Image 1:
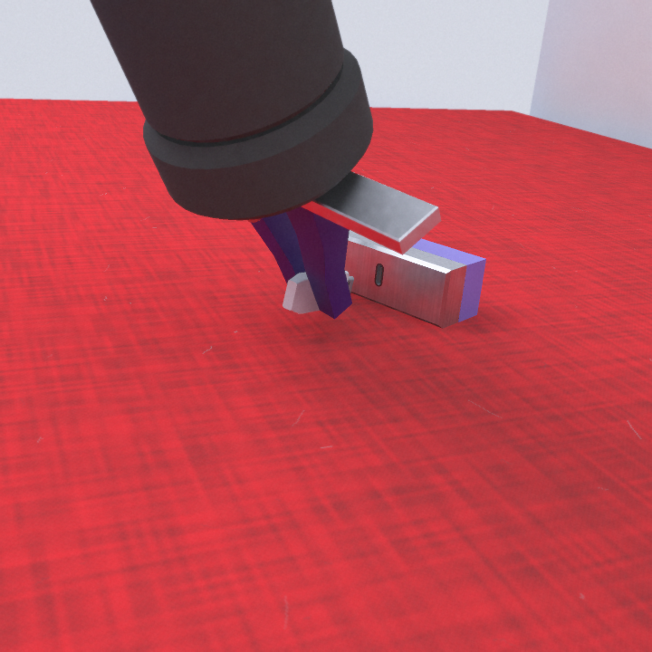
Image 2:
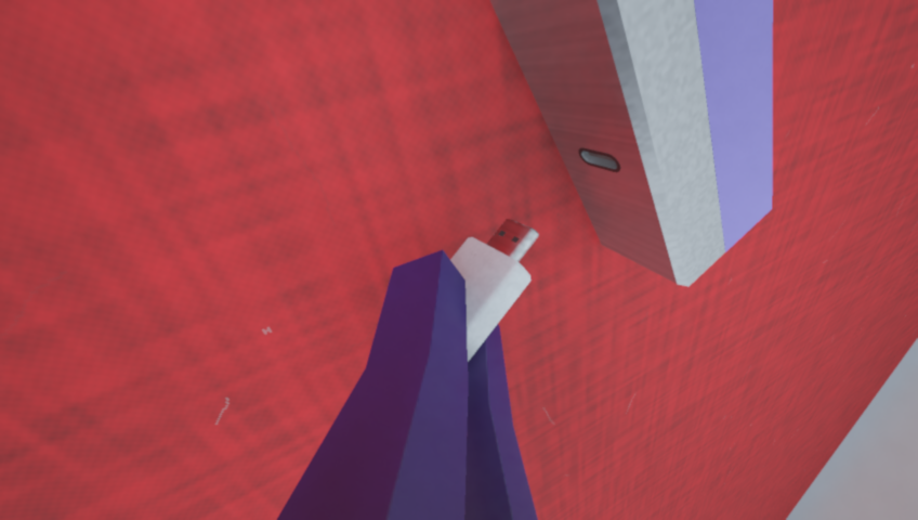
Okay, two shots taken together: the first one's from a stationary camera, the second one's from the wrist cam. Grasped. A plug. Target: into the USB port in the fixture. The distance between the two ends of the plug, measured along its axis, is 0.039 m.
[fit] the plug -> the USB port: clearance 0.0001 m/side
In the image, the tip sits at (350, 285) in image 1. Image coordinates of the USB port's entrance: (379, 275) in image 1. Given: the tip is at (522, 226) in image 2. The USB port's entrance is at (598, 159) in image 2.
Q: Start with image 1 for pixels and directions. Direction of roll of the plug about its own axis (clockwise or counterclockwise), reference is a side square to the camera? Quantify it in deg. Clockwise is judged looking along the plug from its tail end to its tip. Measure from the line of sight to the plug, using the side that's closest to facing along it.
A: 27.5 degrees clockwise
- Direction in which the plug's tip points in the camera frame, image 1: [0.60, -0.12, 0.79]

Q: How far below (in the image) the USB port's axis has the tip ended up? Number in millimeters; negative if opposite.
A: +1

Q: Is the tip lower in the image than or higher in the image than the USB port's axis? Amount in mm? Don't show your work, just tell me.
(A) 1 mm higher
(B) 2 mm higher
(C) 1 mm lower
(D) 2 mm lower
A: C

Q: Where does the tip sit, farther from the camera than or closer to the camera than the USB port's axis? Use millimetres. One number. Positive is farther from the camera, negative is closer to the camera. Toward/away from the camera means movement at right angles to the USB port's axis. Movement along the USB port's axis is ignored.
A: 0

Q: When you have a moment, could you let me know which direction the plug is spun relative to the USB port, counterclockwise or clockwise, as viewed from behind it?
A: Clockwise

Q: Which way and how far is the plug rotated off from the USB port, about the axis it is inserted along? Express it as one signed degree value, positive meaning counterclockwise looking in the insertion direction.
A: -4.3°
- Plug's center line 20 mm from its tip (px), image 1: (320, 290)

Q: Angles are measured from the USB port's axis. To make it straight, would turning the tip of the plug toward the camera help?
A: Yes

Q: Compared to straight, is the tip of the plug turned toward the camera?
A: No
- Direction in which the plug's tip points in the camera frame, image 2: [0.62, -0.78, 0.09]
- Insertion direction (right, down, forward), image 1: [0.68, -0.23, 0.69]
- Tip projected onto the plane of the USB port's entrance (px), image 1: (379, 277)
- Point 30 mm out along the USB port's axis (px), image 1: (330, 289)
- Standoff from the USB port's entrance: 19 mm
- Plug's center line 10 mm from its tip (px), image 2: (489, 268)
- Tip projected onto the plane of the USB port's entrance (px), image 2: (595, 159)

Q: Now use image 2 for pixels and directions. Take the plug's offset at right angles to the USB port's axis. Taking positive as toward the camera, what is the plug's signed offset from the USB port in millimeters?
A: -1 mm

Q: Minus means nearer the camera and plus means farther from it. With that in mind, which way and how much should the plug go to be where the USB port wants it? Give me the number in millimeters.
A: -1 mm

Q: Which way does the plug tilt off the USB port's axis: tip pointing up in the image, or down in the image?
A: Up
